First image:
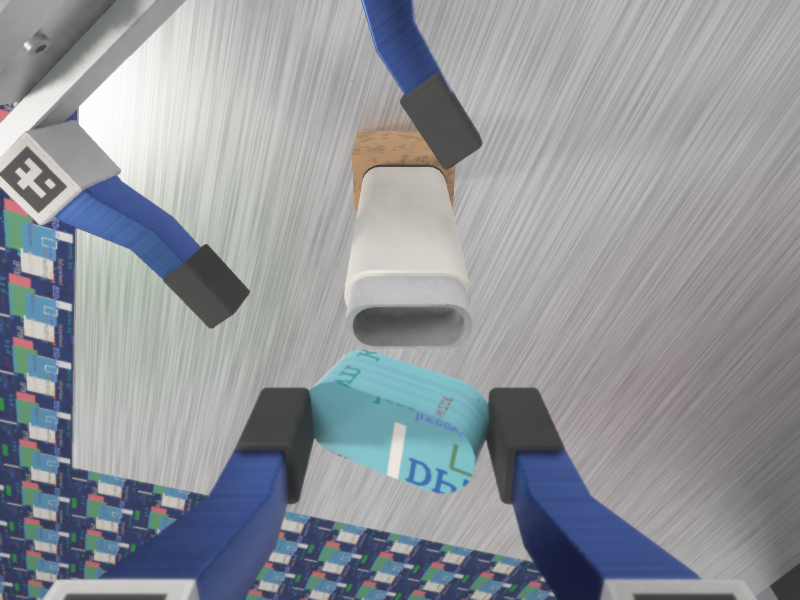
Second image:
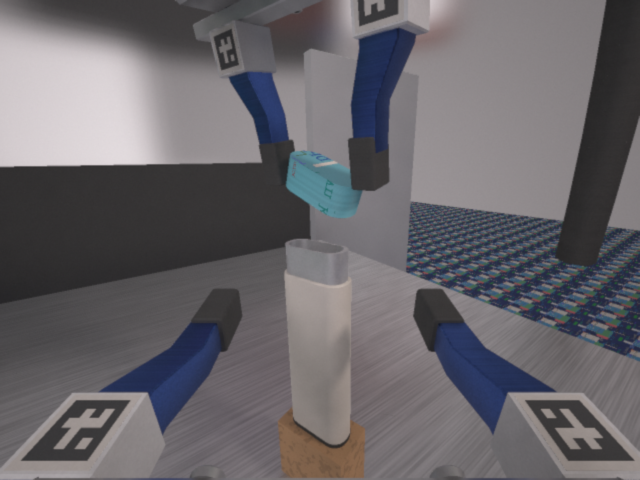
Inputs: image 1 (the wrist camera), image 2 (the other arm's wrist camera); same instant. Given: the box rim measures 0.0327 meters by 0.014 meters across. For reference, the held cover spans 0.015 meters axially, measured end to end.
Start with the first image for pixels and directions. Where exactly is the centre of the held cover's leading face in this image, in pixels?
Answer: (409, 399)
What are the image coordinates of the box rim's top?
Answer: (408, 327)
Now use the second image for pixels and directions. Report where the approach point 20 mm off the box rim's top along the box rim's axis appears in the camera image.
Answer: (314, 203)
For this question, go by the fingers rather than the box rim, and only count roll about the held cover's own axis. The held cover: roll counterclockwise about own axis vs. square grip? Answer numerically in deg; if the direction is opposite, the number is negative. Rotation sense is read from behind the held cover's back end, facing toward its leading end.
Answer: -8
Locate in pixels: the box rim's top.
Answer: (315, 245)
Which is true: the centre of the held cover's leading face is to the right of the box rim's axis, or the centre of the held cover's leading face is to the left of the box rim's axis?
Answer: right
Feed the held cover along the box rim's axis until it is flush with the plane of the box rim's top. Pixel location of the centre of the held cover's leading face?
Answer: (321, 243)
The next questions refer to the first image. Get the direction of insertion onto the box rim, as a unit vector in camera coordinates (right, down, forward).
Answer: [-0.01, -0.54, 0.84]
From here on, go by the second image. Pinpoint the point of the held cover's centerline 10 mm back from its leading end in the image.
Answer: (324, 177)
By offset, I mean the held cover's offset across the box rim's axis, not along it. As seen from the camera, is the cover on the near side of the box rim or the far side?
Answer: far
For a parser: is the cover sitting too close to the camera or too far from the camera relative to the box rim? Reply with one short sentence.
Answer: It is too far from the camera.
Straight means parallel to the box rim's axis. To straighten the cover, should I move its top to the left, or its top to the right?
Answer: Top to the left
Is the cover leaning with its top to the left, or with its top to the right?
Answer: Top to the right
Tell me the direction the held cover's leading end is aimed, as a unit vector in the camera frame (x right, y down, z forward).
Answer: [-0.21, 0.79, 0.57]
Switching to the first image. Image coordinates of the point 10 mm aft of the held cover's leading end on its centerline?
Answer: (393, 424)
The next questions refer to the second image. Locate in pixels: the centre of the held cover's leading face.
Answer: (320, 197)
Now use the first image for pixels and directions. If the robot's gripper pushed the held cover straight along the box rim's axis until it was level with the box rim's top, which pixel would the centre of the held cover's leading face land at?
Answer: (408, 340)
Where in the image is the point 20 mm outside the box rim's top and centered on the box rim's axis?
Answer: (410, 378)
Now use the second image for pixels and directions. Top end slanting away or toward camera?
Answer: toward
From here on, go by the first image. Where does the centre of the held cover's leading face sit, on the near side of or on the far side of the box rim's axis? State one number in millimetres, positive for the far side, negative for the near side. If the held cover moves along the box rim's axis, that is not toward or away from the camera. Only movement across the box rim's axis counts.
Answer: 4.2
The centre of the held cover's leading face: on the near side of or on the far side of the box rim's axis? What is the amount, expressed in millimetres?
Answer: far side, 4.2 mm
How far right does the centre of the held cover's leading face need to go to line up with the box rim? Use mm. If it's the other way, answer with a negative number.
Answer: 0.2
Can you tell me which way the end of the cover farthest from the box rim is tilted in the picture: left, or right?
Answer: Left
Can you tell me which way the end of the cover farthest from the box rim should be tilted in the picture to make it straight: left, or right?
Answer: Right
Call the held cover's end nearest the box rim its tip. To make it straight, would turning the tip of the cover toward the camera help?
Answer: Yes
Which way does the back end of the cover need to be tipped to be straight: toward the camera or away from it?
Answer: The back end needs to be tipped away from the camera.
